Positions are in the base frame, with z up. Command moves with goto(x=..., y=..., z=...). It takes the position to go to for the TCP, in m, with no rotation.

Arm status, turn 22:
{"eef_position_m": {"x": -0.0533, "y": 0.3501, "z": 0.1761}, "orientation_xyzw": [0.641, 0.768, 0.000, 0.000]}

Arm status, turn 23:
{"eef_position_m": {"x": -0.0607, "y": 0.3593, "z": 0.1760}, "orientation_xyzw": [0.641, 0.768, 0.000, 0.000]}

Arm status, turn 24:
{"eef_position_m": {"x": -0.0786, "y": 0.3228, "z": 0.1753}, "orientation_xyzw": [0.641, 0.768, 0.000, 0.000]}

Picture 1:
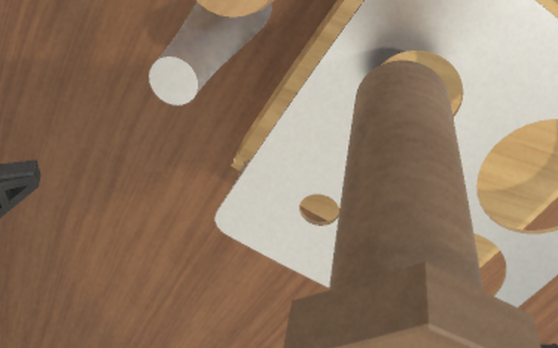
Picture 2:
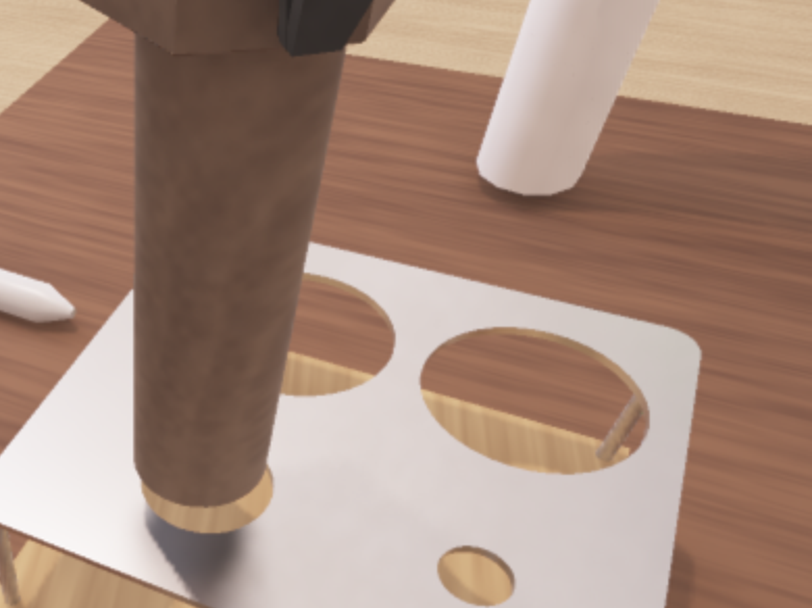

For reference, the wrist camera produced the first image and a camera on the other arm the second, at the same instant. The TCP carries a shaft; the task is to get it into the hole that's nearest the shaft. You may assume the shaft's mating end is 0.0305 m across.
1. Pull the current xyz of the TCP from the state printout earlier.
{"x": -0.0786, "y": 0.3228, "z": 0.1753}
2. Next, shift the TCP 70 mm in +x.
goto(x=-0.0086, y=0.3228, z=0.1753)
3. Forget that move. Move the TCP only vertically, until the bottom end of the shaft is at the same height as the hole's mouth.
goto(x=-0.0786, y=0.3228, z=0.1605)
